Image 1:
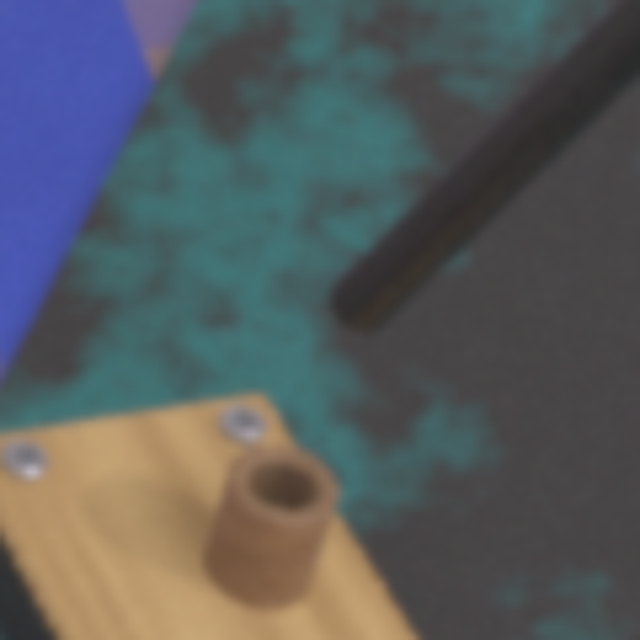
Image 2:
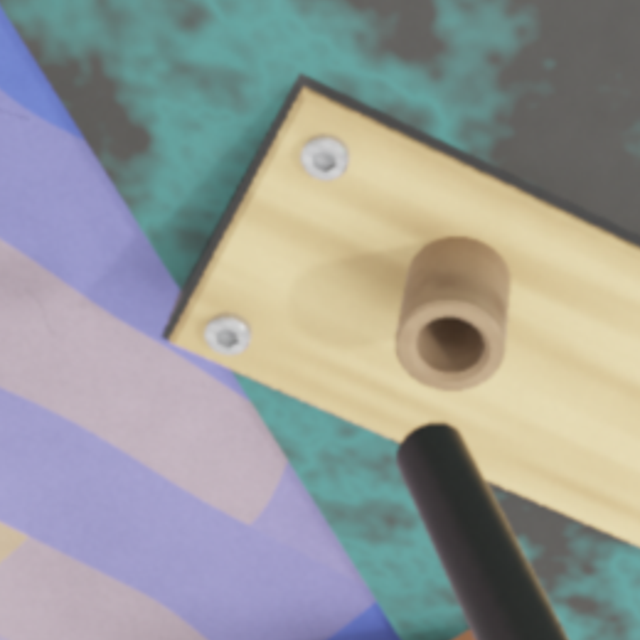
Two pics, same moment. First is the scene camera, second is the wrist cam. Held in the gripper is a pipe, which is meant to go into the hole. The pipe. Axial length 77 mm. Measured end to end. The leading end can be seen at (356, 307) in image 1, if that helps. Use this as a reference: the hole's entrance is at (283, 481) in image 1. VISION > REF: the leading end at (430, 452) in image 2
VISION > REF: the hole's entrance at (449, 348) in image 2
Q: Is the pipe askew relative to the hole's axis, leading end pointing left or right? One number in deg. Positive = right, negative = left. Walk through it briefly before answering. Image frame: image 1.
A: Leading end at (356, 307)
30 mm back along its center line: (519, 147)
If it were straight, that would be at (425, 82)
The difference has a component of 108.5 px right
At about 10.41 px/mm, that's 108.5 / 10.41 = 10.4 mm
Its back end leans asin(10.4 / 30) = 20° that way, so its leading end points left
So: -20

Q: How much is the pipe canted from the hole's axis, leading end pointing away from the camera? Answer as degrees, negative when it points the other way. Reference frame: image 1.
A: 6

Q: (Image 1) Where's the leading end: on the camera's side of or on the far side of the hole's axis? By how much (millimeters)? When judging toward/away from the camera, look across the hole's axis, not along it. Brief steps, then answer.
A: Image 1: leading end at (356, 307), hole at (283, 481)
Image 2: leading end at (430, 452), hole at (449, 348)
Let g be the gap along the axis, d the offset away from image 1's camera, and s the offset to the right in image 1
s ≈ 1.9 mm
In image 1 it looks 19.2 mm out along the axis: 0.74 g + 0.67 d = 19.2
In image 2 it looks 9.6 mm out along the axis: 0.58 g - 0.69 d - 0.43 s = 9.6
Solving: g = 22.5 mm, d = 3.8 mm
So: far side, 3.8 mm

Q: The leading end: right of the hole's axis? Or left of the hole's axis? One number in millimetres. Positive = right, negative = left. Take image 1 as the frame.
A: 1.9
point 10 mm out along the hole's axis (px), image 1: (304, 412)
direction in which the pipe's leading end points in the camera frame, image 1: [-0.42, 0.57, 0.71]
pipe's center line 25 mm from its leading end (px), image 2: (516, 628)
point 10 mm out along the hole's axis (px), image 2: (441, 407)
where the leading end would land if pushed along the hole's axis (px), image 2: (449, 314)
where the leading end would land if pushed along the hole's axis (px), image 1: (308, 463)
